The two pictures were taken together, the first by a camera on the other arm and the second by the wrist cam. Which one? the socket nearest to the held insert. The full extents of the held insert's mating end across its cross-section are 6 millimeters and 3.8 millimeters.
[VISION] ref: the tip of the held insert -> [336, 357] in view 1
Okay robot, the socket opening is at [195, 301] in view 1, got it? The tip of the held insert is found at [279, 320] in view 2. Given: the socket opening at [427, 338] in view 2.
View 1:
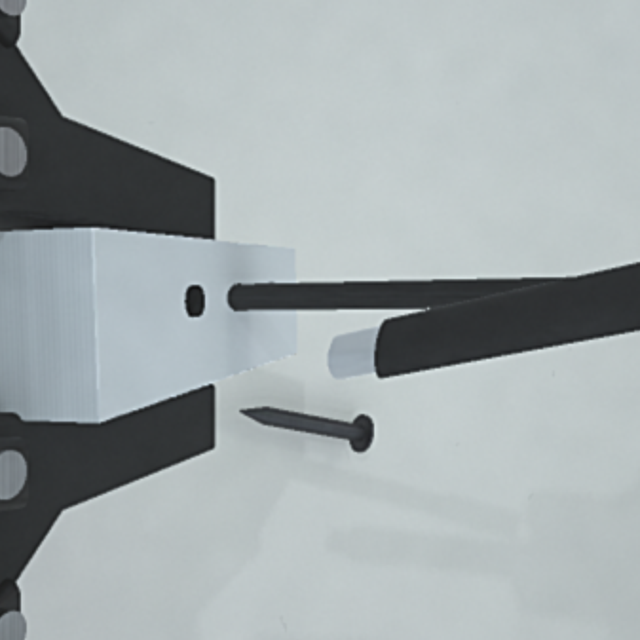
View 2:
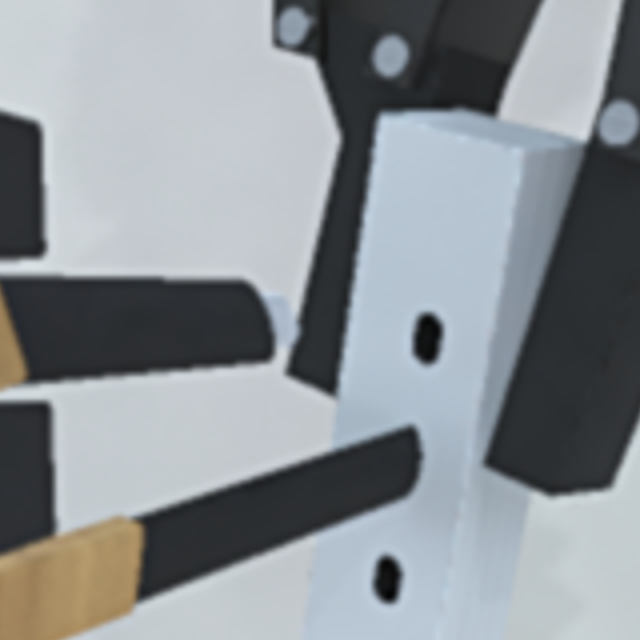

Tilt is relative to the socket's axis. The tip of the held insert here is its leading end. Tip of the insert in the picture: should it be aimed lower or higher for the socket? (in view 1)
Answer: higher
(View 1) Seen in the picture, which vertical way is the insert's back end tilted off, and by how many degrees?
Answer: Up, 11°
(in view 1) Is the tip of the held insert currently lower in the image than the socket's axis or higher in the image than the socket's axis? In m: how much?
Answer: 0.0069 m lower
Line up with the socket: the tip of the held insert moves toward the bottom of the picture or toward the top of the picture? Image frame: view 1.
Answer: Up
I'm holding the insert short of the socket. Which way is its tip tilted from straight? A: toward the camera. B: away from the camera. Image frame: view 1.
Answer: B
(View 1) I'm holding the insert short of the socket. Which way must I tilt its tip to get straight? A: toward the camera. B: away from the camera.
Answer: A
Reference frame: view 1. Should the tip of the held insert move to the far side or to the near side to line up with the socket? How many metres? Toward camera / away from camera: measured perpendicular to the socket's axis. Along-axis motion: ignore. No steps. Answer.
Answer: 0.0025 m to the far side
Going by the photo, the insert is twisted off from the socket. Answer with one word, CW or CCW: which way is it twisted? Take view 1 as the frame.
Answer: CCW
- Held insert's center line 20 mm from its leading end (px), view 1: [507, 322]
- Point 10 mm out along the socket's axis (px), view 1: [270, 300]
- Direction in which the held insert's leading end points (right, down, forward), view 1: [-0.86, 0.21, 0.46]
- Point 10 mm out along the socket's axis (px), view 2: [375, 352]
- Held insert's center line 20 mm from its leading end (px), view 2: [189, 323]
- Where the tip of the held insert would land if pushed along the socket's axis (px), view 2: [383, 297]
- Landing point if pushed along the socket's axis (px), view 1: [186, 356]
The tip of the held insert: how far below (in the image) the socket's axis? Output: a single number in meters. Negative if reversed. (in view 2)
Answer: -0.0057
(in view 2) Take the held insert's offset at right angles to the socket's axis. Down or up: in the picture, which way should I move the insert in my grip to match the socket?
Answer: down
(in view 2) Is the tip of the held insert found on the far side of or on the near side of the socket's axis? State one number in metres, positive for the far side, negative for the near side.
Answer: +0.0045
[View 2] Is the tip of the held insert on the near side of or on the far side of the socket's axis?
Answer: Far side
